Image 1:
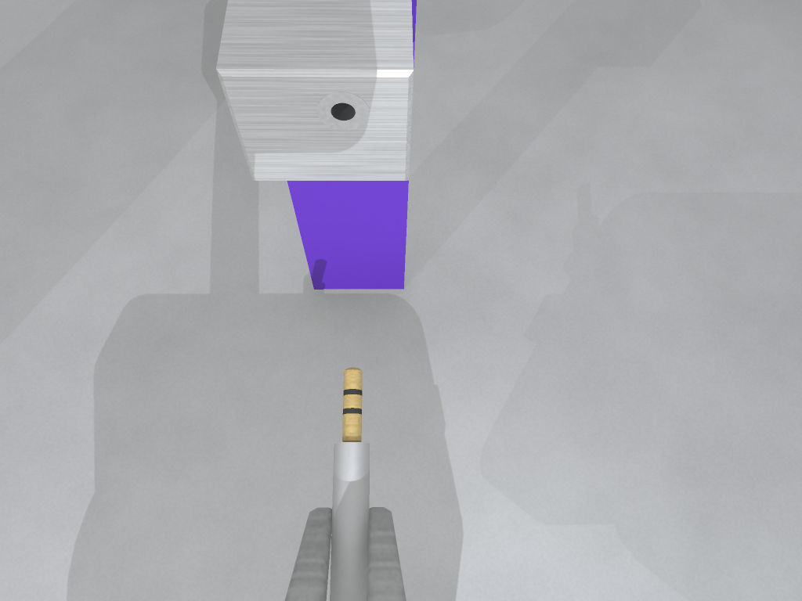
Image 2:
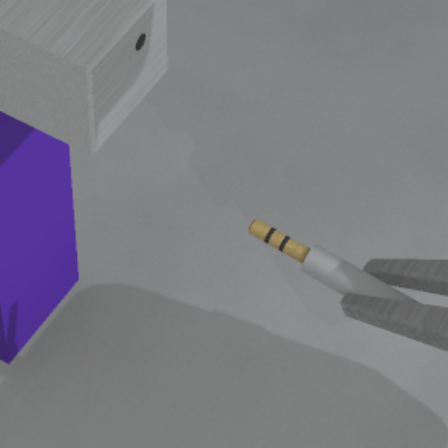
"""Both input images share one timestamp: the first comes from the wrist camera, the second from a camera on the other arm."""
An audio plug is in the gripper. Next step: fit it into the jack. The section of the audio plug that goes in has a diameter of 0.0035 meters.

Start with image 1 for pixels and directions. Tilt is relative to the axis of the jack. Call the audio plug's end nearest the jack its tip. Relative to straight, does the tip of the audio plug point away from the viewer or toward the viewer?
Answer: toward
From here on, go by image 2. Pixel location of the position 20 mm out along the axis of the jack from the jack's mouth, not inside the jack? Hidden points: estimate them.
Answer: (228, 83)
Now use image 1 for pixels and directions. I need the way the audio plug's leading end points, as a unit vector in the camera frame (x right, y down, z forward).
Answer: [-0.01, -0.94, 0.34]
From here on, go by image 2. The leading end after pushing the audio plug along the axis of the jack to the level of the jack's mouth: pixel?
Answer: (143, 172)
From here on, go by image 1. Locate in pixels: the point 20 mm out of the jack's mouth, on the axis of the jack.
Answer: (338, 222)
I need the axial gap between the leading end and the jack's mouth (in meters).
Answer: 0.027 m
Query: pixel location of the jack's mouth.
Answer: (343, 111)
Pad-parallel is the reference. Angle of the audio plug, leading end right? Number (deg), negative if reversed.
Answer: 0
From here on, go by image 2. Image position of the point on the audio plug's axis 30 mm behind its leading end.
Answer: (374, 295)
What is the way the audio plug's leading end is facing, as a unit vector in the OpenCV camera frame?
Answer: [-0.86, -0.49, 0.15]
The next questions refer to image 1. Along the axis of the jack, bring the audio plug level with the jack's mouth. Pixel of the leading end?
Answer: (356, 248)
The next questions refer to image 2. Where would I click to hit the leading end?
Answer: (251, 224)
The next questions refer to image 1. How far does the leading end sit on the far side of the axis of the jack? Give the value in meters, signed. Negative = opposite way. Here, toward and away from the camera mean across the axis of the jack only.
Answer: 0.039
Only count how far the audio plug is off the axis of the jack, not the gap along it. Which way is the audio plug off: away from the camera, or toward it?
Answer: away
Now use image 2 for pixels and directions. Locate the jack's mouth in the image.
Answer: (140, 42)
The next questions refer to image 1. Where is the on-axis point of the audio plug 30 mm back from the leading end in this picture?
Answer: (350, 538)
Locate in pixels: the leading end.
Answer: (353, 369)
